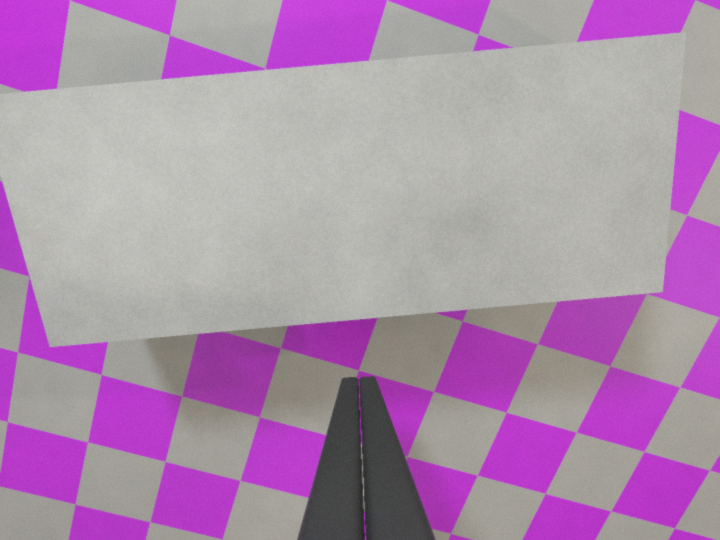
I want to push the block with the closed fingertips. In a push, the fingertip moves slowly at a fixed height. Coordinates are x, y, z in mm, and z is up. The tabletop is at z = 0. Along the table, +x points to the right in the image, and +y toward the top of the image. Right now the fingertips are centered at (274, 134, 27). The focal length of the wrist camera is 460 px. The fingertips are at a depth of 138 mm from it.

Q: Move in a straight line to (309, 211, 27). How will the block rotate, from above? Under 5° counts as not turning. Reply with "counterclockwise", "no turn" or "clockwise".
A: counterclockwise

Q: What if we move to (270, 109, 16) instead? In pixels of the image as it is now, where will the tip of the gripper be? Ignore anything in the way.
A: (348, 441)

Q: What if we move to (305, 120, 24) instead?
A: (458, 424)

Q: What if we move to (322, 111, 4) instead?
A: (489, 415)

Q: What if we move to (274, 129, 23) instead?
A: (359, 399)

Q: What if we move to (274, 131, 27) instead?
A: (359, 401)

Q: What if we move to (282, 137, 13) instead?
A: (382, 363)
